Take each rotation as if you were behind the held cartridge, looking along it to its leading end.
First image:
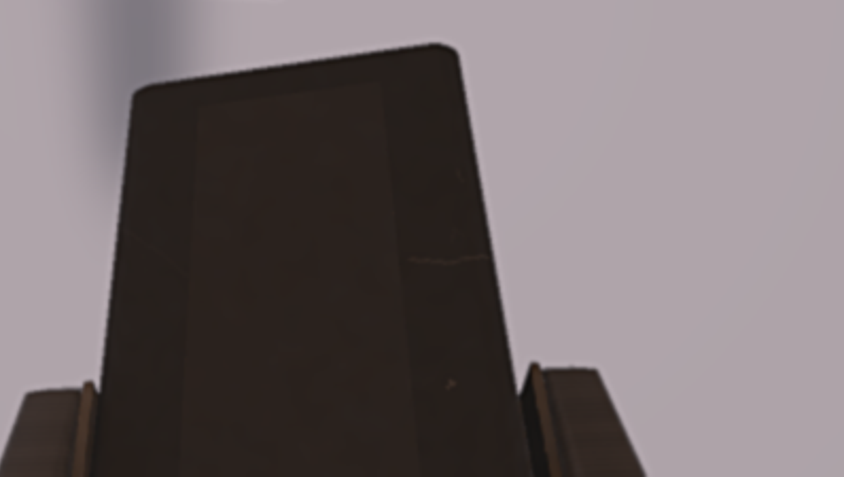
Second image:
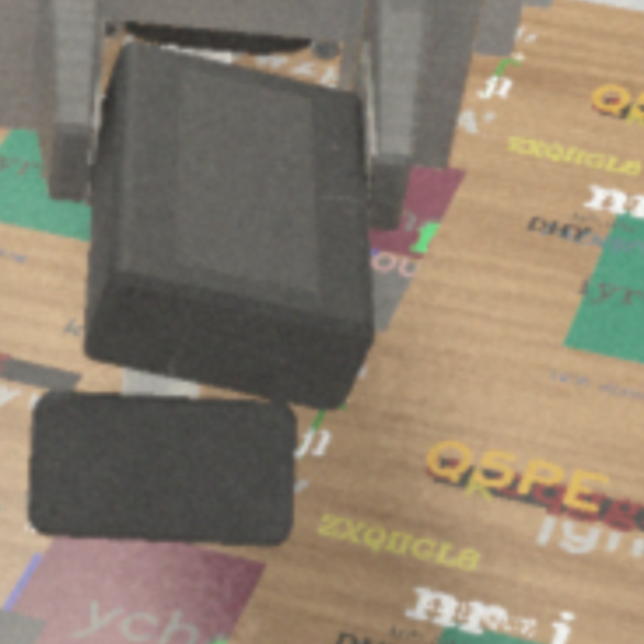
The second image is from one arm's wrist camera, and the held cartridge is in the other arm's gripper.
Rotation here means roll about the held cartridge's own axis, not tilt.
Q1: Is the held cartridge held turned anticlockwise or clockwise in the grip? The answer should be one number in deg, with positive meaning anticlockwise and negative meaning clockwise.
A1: +10
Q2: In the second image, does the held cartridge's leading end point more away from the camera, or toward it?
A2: Toward
